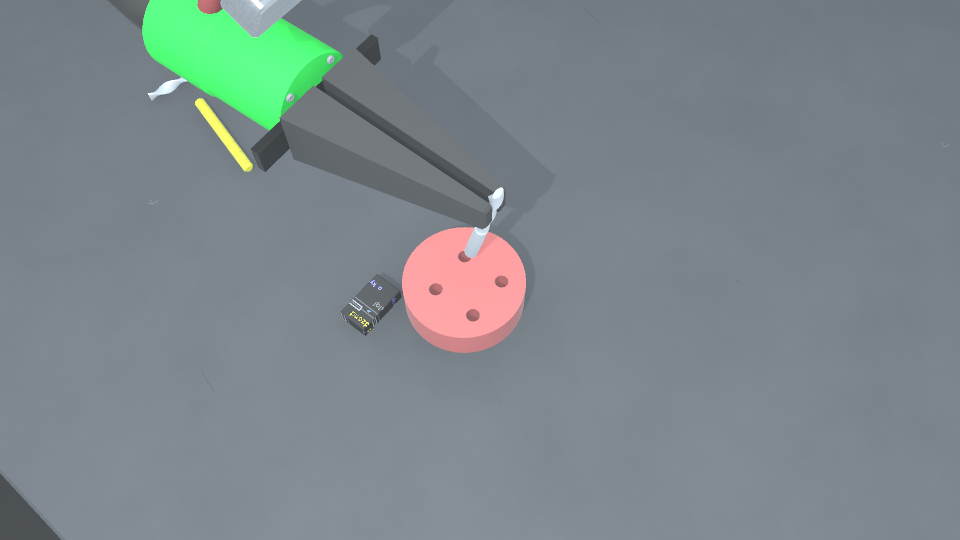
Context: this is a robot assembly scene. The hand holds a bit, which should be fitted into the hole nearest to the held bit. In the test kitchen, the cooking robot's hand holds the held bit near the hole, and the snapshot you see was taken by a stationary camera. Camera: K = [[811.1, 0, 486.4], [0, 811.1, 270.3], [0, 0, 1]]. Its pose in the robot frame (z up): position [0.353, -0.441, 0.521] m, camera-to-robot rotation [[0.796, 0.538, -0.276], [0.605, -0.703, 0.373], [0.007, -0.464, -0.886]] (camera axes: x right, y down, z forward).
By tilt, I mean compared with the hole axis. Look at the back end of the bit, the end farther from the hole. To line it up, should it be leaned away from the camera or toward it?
Away

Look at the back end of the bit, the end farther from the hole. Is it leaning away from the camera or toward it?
Toward it

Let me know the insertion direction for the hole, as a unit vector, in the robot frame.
[0.00, 0.00, -1.00]

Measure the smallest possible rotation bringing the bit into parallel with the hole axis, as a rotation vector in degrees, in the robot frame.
[-1, -13, 0]

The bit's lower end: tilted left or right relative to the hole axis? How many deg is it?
left, 9 degrees

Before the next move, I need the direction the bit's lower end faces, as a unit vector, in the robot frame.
[-0.23, 0.02, -0.97]

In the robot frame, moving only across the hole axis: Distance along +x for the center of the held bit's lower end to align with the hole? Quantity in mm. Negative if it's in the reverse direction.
-4.9

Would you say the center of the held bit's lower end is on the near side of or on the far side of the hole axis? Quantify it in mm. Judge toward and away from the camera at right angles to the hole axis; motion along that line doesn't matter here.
near side, 3.1 mm

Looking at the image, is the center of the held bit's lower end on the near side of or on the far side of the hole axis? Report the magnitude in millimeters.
near side, 3.1 mm

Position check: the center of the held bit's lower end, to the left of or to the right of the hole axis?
right
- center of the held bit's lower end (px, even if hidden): [470, 252]
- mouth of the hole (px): [464, 256]
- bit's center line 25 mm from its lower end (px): [477, 238]
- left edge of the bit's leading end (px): [465, 251]
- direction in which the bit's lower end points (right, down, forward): [-0.17, 0.31, 0.93]
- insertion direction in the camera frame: [-0.01, 0.46, 0.89]
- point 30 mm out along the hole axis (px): [463, 232]
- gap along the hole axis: 10.7 mm
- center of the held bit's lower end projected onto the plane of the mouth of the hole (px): [470, 260]
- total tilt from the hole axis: 13 degrees
